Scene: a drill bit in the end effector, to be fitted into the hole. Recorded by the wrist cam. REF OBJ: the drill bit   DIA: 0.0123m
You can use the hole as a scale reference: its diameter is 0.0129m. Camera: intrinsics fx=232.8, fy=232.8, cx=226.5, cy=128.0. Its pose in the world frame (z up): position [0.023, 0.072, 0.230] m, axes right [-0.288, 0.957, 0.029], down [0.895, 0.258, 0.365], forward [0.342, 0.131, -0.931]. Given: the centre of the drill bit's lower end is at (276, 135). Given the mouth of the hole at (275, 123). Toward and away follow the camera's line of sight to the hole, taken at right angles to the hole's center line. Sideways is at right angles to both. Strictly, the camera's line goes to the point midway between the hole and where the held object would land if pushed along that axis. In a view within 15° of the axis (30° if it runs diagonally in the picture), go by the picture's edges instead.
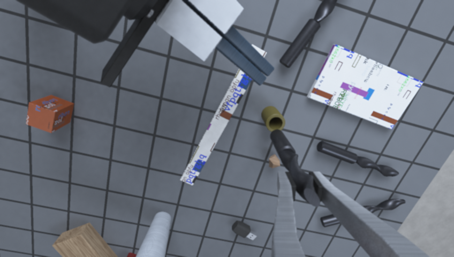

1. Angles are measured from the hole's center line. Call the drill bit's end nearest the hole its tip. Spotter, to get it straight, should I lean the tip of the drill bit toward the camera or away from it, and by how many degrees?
Toward the camera, 6°

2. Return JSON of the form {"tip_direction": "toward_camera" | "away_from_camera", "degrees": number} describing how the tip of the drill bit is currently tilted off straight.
{"tip_direction": "away_from_camera", "degrees": 6}
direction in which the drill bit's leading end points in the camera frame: [0.03, -0.28, 0.96]

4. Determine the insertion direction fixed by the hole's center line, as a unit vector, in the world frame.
[0.00, 0.00, -1.00]
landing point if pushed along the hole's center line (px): (273, 130)

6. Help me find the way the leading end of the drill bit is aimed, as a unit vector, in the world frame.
[0.07, 0.08, -0.99]
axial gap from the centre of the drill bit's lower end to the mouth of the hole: 12 mm

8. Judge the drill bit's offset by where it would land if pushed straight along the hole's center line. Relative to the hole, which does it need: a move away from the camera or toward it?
toward

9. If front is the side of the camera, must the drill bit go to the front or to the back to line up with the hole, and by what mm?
To the front, 5 mm.

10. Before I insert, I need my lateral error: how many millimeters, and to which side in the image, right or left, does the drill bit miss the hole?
5 mm, left

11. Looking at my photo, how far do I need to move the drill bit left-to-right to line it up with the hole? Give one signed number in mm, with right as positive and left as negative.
+5 mm

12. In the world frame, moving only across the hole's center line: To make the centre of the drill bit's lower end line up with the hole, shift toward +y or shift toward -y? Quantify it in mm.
-y, 1 mm
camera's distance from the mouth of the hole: 22.2 cm
